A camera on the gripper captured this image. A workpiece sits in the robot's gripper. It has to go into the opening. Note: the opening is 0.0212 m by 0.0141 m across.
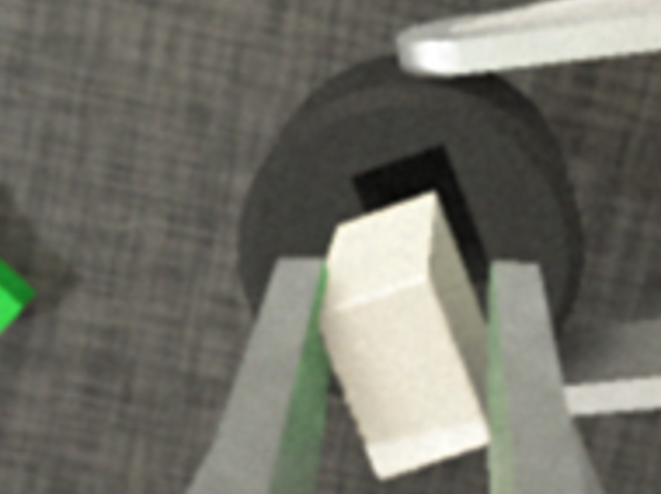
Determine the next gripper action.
It's lined up and straight, so guide it straight in.

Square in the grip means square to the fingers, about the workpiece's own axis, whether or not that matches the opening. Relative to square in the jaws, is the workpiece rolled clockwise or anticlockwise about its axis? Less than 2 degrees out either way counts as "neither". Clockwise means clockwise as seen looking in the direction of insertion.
Anticlockwise
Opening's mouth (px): [423, 227]
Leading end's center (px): [414, 279]
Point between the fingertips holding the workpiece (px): [409, 317]
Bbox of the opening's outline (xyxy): [349, 143, 495, 309]
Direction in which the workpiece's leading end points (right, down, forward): [0.00, -0.21, 0.98]
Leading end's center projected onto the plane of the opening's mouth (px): [420, 228]
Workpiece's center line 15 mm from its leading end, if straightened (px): [408, 327]
